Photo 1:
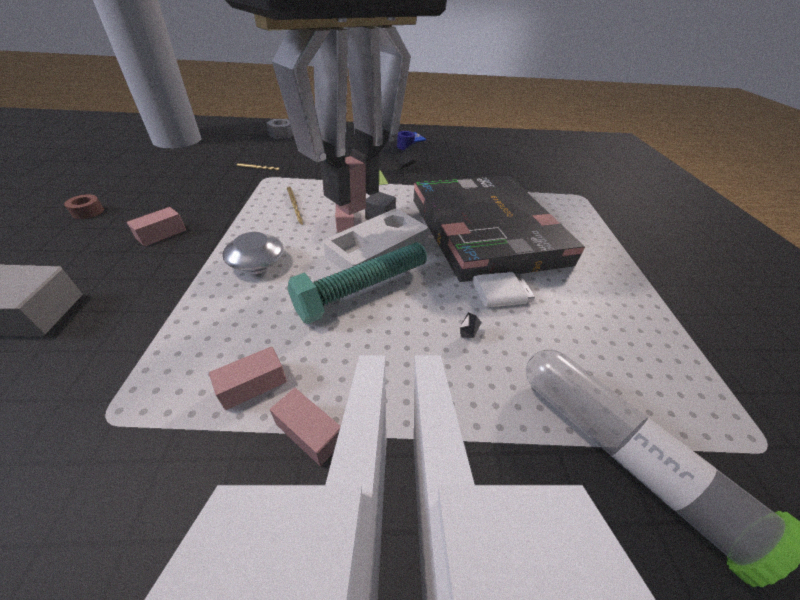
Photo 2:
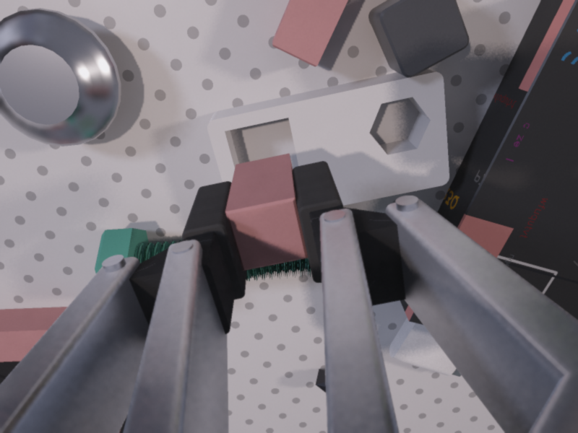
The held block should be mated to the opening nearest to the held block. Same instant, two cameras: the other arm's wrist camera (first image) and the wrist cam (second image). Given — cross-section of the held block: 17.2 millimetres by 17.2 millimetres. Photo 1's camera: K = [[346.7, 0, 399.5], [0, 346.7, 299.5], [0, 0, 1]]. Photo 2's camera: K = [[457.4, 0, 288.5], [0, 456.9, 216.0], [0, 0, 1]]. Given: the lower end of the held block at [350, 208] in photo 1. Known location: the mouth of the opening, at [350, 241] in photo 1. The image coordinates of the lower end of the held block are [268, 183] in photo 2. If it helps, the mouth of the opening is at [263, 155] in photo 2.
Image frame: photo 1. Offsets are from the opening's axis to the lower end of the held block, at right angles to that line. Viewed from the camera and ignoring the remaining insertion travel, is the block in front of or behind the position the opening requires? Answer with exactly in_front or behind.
behind
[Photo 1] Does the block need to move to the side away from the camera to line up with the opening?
No
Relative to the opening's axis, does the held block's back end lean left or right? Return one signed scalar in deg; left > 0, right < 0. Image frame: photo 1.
0
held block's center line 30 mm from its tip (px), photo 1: [349, 171]
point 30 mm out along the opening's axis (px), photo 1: [348, 210]
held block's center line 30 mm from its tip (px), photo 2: [267, 224]
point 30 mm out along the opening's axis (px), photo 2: [262, 183]
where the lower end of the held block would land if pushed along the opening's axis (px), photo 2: [269, 153]
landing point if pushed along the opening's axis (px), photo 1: [352, 240]
